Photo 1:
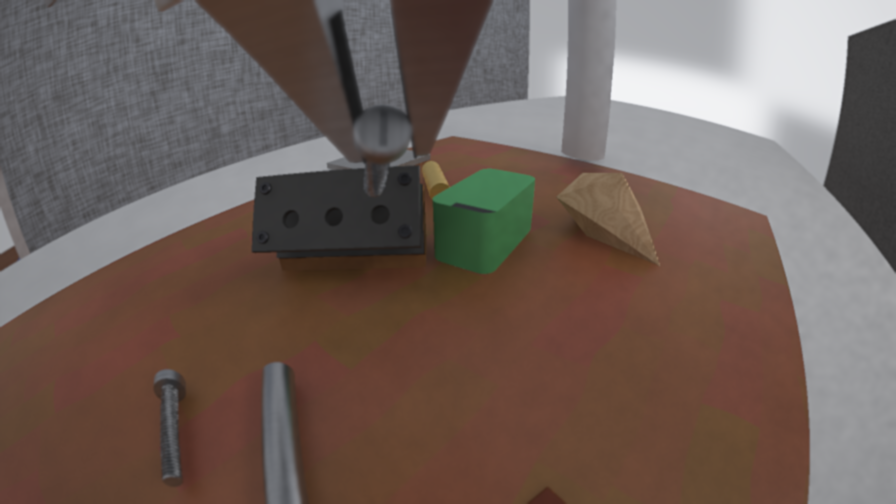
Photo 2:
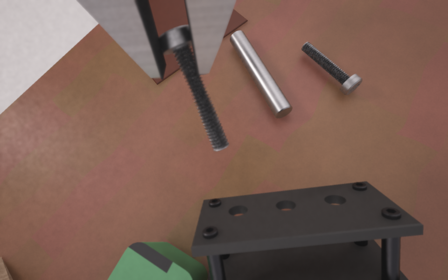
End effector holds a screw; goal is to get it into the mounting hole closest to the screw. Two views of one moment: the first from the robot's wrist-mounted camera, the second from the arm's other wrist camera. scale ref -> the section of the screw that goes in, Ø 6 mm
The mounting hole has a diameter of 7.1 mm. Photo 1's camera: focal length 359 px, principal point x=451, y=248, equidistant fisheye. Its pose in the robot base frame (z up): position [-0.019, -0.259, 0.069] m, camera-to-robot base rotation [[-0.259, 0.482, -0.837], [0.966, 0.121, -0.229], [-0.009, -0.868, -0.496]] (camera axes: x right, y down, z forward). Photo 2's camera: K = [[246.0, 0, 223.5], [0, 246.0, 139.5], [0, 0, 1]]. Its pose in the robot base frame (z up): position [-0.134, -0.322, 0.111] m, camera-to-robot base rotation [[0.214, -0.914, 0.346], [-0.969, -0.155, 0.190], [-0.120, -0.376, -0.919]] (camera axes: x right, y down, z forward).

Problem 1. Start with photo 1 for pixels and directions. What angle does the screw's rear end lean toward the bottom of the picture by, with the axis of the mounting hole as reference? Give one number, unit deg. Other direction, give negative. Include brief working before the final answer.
Tip at x=373, y=187
30 mm back along its center line: x=380, y=145
If it were straight, that would be at x=349, y=148
The difference has a component of 3.5 px toward the top of the picture
At about 4.3 px/mm, that's 3.5 / 4.3 = 0.8 mm
Its rear end leans asin(0.8 / 30) = 2° that way, so its tip points toward the bottom of the picture
=> -2
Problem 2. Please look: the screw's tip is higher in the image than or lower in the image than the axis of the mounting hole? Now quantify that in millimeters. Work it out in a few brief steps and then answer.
Tip at x=373, y=187, mounting hole at x=380, y=214
Gap along the axis ≈ 25.2 mm
Pushed straight in, it lands at x=386, y=206
Its miss has a component of 7.7 px toward the top of the picture
Scale that way ≈ 2.71 px/mm
Offset = 7.7 / 2.71 = 2.8 mm
=> 2.8 mm higher
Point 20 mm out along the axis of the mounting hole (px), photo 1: x=369, y=201
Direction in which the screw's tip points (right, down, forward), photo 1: [-0.25, 0.14, 0.96]
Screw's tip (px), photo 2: x=221, y=147
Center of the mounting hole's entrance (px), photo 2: x=238, y=210
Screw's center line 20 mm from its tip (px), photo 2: x=198, y=90
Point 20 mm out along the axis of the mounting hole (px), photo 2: x=230, y=159
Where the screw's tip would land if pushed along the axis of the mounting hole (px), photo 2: x=231, y=215
